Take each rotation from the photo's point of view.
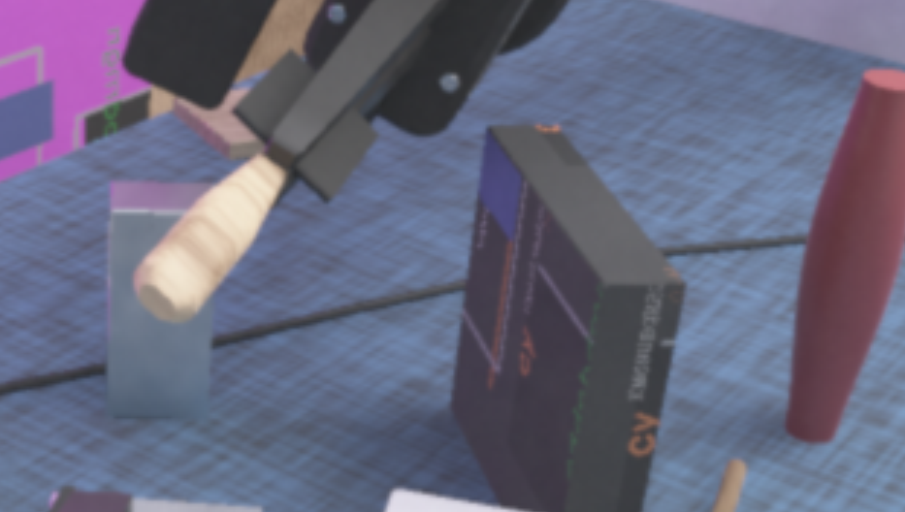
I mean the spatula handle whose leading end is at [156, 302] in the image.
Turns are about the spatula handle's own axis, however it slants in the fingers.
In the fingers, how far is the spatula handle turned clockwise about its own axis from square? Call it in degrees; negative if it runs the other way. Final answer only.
15
